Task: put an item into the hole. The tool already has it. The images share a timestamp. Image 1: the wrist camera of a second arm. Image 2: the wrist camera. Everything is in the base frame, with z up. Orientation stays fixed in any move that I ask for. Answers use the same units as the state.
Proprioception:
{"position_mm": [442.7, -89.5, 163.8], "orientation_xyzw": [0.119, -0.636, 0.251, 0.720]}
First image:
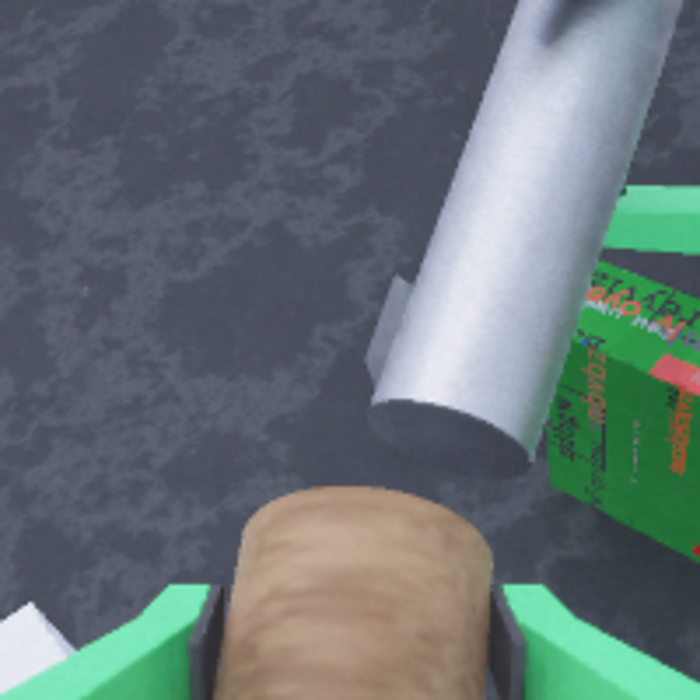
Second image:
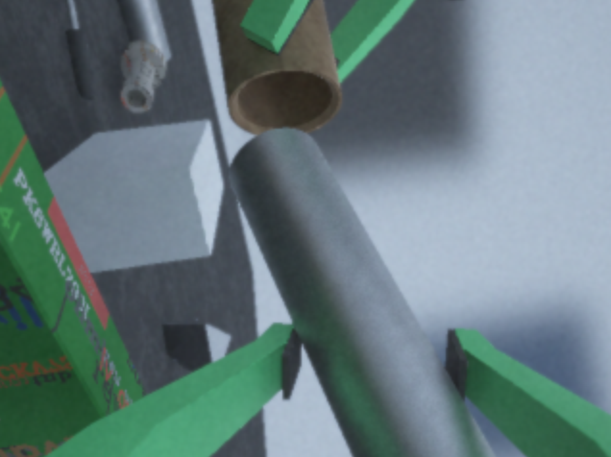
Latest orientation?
[0.119, -0.636, 0.251, 0.720]
